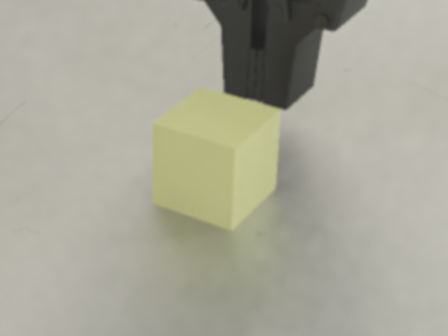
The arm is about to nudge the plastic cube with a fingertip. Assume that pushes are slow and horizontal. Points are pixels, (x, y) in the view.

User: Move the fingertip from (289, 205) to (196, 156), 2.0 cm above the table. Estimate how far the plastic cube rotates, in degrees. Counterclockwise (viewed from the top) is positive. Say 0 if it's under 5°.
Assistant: -43

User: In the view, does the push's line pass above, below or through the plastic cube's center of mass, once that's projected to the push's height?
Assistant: Below it
